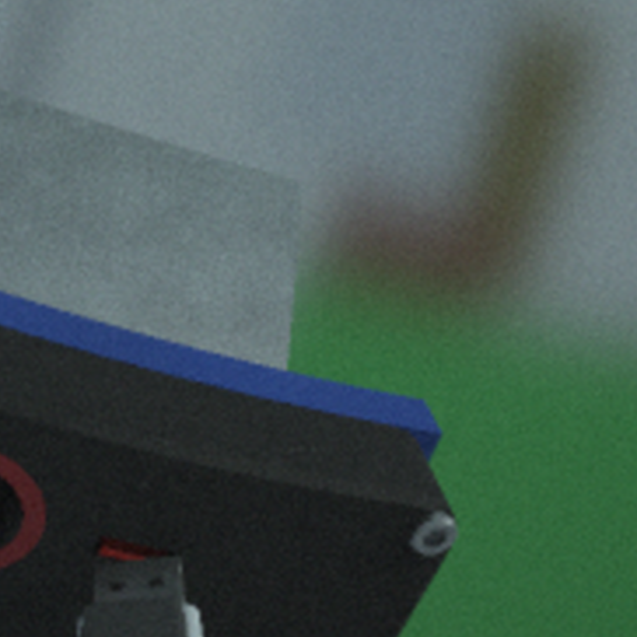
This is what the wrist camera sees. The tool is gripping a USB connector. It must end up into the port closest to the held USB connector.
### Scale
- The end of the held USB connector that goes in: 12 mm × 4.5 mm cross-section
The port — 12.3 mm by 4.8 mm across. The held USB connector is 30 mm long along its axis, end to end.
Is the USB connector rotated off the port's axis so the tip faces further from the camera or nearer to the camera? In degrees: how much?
2° nearer
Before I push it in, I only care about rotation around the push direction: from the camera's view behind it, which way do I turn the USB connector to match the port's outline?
Clockwise
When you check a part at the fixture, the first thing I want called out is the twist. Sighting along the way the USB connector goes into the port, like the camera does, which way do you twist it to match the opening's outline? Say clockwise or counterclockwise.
clockwise
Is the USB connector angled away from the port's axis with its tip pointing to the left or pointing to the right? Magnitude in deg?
1° left
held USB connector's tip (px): [138, 570]
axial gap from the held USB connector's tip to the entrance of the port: 2.3 mm
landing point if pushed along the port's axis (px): [138, 560]
